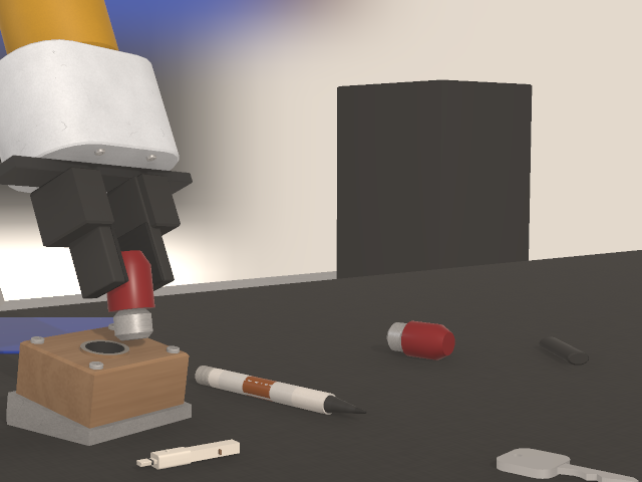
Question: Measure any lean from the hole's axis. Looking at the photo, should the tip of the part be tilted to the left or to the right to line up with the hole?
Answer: To the left.

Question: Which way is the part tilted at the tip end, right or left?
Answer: Right

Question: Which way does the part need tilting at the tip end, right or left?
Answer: Left

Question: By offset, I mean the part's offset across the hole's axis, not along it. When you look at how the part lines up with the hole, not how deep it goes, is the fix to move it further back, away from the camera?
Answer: No

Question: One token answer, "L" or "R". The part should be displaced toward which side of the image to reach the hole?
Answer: L

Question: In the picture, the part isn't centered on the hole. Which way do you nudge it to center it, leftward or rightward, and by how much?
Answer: Leftward, 13.2 mm

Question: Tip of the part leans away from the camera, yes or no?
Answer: No

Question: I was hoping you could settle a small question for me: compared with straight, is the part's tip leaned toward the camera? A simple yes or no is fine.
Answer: Yes

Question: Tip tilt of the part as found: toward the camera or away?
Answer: As found, the tip is tilted 18.5° toward the camera.
